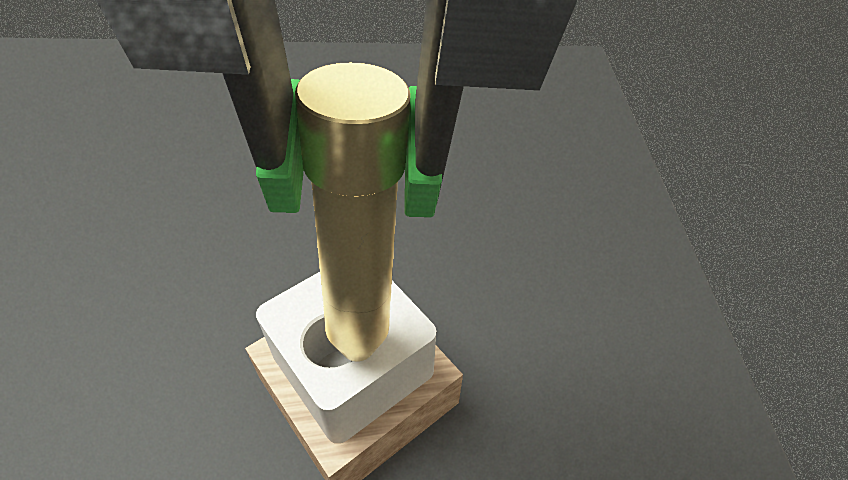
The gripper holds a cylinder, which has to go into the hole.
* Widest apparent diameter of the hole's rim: 61 px
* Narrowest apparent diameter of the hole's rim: 51 px
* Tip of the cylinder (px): (357, 346)
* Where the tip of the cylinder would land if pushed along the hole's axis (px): (358, 349)
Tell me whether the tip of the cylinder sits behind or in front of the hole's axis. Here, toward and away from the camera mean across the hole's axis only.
In front
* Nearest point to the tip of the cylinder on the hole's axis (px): (332, 336)
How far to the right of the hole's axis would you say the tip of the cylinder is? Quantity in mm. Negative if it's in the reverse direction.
8
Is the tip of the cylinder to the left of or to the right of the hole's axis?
Right
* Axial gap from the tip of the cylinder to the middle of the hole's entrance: 2 mm
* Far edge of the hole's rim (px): (328, 314)
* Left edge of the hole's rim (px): (302, 345)
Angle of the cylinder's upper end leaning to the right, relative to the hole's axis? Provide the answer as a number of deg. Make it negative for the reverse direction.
4.4
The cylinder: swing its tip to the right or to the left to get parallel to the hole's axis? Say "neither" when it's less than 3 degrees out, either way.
Right
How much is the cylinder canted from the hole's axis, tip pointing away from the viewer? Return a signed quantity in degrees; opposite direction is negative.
-1.6
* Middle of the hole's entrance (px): (332, 339)
